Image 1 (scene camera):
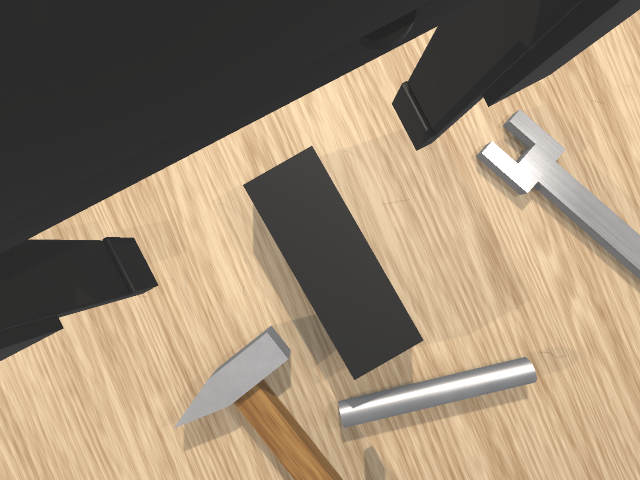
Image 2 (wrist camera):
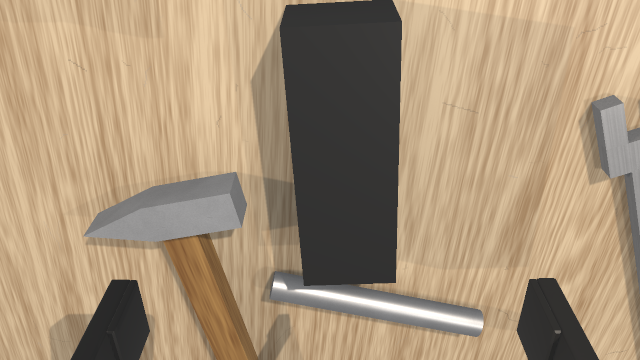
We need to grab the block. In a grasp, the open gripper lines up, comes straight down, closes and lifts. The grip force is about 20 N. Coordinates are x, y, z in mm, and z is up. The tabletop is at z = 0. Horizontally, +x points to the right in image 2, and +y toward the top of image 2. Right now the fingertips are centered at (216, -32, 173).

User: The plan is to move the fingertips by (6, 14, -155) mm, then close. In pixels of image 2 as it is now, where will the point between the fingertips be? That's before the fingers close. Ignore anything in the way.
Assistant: (343, 58)

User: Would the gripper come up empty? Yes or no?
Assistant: No

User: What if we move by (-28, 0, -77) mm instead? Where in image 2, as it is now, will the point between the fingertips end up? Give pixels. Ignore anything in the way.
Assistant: (259, 159)
